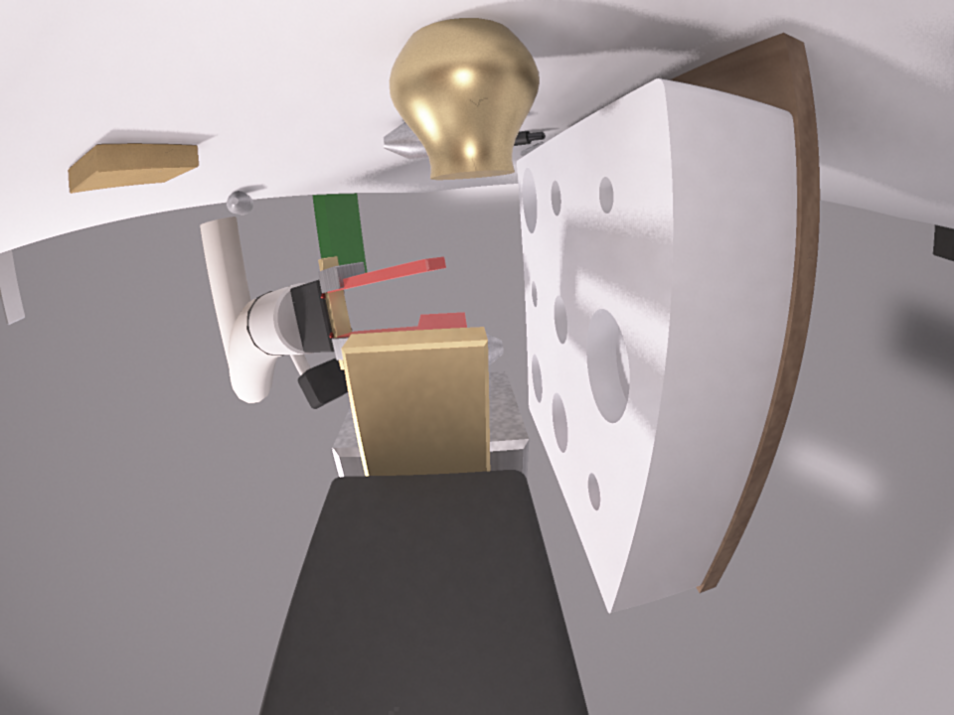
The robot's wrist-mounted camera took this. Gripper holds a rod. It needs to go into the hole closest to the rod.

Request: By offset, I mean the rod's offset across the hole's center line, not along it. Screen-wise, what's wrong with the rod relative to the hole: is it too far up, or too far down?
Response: It's too far down on the screen.
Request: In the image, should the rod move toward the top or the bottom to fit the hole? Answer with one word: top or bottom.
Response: top
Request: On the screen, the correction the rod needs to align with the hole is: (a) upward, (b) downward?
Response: (a) upward
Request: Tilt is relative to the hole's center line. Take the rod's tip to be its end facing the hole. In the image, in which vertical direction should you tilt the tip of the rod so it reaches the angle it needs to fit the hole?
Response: Down
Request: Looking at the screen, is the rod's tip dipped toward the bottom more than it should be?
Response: No
